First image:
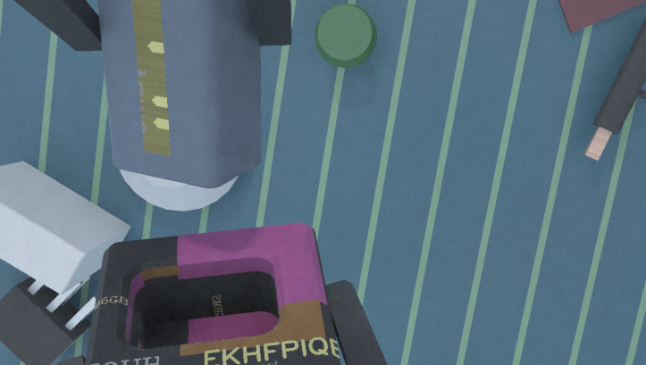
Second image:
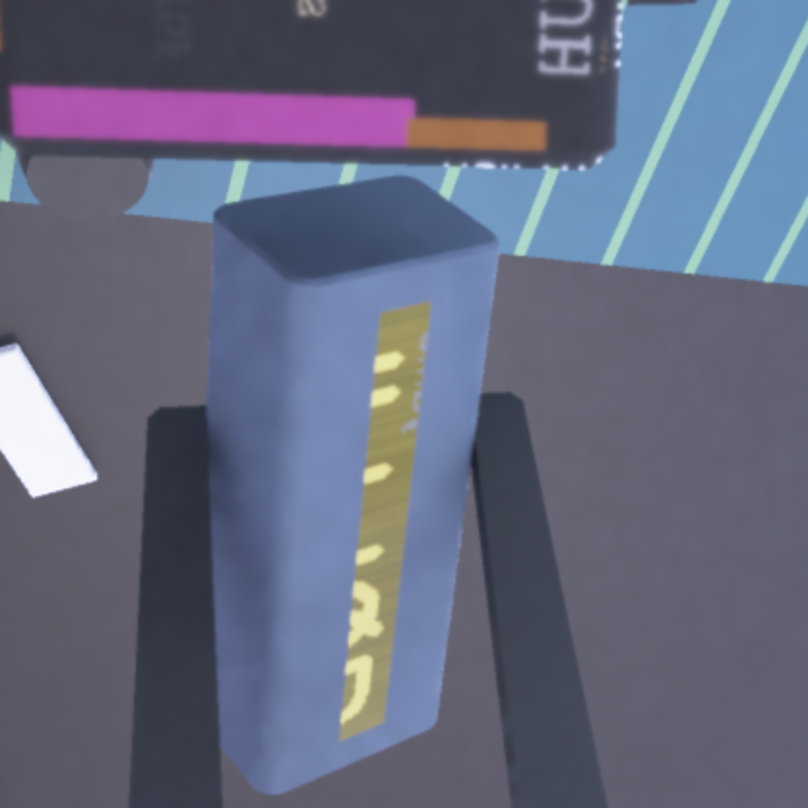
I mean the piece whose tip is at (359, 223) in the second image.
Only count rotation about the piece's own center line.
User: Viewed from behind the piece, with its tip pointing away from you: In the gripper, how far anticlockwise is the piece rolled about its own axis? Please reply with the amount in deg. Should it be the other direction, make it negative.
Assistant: -26
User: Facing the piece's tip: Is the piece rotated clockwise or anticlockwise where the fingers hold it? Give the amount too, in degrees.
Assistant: anticlockwise, 26 deg
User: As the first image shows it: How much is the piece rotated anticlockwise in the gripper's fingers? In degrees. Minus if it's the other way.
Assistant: -26
